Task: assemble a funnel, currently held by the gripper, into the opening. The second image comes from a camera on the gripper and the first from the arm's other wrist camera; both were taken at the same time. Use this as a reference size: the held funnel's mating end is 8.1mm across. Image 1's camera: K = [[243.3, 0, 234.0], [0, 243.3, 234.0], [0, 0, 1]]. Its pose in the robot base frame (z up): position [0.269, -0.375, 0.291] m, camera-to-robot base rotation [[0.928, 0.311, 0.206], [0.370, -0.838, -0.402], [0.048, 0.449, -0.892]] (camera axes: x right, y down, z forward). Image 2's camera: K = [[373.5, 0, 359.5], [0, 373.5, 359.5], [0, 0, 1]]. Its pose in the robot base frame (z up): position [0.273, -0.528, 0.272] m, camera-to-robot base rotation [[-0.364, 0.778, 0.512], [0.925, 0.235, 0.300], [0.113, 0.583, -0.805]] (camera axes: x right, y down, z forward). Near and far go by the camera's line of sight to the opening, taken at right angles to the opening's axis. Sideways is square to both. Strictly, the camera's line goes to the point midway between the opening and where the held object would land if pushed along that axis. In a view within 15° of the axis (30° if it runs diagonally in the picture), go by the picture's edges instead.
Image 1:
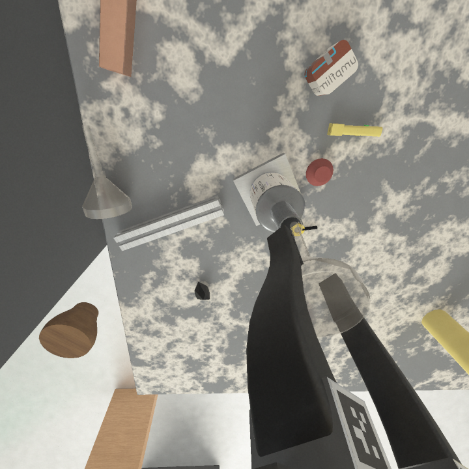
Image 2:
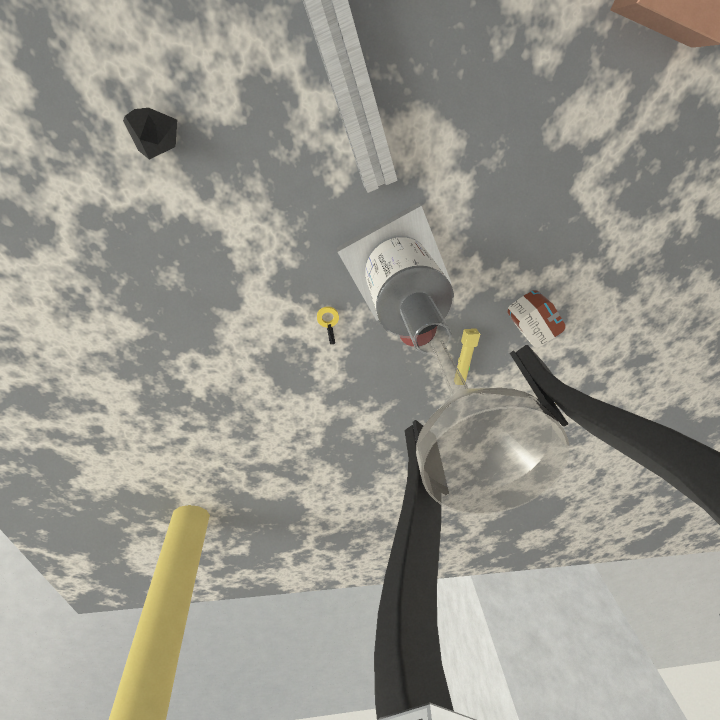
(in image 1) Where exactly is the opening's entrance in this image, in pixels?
[290, 227]

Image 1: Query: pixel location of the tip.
[294, 225]

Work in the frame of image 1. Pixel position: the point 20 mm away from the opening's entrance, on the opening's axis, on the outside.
[297, 238]

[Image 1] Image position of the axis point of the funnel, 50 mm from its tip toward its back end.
[305, 262]

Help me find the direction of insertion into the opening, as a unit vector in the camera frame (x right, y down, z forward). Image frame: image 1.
[-0.05, -0.45, 0.89]

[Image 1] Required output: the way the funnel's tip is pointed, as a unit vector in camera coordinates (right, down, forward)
[0.06, -0.52, 0.86]

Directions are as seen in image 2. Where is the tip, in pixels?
[437, 343]

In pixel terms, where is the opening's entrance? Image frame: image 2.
[432, 339]

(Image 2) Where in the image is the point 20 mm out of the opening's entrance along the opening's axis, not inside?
[443, 360]

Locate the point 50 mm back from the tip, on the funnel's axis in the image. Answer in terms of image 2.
[462, 397]

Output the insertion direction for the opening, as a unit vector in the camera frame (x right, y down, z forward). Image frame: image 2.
[-0.11, -0.58, 0.80]

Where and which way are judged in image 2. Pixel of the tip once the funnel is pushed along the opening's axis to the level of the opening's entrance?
[436, 341]

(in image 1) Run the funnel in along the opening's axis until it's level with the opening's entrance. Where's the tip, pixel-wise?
[293, 224]

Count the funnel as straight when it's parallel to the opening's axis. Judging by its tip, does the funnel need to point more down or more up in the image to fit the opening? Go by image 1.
down

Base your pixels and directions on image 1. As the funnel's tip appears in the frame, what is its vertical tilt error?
Tip tilted up

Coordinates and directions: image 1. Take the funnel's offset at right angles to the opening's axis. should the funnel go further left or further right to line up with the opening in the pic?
further left

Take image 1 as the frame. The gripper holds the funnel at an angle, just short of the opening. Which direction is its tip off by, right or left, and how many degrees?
Right, 6.0 degrees

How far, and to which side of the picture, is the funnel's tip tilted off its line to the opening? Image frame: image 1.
6.0° to the right

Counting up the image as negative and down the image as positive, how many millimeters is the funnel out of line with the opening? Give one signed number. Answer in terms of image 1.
-2.3 mm

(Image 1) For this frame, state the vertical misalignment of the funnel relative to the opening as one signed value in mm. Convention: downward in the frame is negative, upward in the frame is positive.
+2.3 mm

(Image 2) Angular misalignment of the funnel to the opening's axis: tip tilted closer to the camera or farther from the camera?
Farther

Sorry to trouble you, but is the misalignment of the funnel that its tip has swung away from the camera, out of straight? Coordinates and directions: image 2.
Yes

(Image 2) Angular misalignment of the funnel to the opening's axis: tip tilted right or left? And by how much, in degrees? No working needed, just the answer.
Right, 1.0°
